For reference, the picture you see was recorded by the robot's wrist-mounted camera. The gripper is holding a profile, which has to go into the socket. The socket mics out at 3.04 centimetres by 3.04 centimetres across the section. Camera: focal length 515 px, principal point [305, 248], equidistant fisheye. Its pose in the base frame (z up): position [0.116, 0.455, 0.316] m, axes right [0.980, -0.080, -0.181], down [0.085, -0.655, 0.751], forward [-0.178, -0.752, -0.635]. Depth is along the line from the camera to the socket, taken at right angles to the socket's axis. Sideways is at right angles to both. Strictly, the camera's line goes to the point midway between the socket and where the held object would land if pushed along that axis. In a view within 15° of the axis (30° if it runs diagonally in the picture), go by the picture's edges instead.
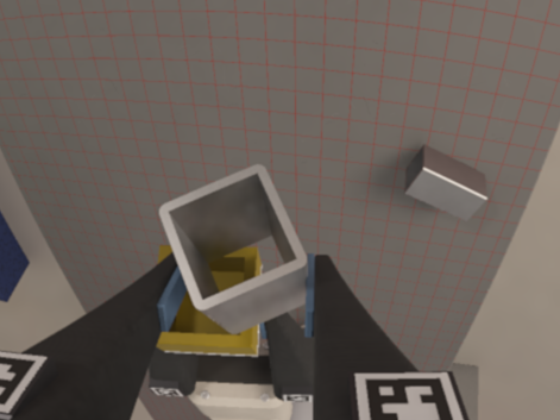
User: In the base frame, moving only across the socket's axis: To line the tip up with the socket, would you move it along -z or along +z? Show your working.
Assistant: Move right ≈ -18.5 mm, along [0.78, 0.12, -0.62]
Move to the far side ≈ 8.7 mm, along [-0.61, 0.36, -0.70]
z: -18.5 × -0.62 + 8.7 × -0.7 = 5.4 mm
Final answer: +z
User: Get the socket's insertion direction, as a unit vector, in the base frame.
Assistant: [-0.14, -0.93, -0.35]
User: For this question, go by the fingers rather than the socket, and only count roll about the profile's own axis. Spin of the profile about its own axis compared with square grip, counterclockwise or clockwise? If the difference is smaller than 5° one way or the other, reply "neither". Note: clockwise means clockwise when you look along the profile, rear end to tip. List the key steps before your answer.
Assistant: Across its tip, its midline runs from [214, 297] to [292, 263]
Square in the fingers, that would run from [211, 279] to [295, 281]
So it's rolled about 25° counterclockwise
Final answer: Counterclockwise
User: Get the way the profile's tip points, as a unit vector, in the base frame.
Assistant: [-0.14, -0.90, -0.41]
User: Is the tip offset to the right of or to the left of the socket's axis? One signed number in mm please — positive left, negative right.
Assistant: -18.5
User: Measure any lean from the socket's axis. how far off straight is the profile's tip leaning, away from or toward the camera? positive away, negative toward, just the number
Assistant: +3°
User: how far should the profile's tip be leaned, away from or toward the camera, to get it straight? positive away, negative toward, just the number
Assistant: -3°
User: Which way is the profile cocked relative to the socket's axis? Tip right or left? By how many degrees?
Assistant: Right, 2°
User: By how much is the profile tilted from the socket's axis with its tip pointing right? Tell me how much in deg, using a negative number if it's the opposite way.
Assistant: 2
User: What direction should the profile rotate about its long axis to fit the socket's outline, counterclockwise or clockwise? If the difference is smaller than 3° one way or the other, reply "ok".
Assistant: Clockwise
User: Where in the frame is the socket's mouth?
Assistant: [203, 294]
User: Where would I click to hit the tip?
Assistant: [253, 280]
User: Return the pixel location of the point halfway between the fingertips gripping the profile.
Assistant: [249, 263]
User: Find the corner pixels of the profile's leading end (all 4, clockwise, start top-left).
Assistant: [199, 260], [275, 227], [309, 301], [230, 336]
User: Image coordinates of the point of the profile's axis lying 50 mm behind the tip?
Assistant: [233, 241]
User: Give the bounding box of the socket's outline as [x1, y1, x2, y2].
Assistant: [161, 255, 245, 335]
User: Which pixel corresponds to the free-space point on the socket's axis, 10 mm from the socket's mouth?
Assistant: [198, 287]
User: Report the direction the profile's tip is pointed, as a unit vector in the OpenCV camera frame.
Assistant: [0.01, 0.27, 0.96]
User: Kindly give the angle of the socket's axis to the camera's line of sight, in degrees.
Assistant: 18°
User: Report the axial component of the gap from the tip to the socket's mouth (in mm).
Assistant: 12.7 mm
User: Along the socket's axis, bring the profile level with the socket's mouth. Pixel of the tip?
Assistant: [256, 290]
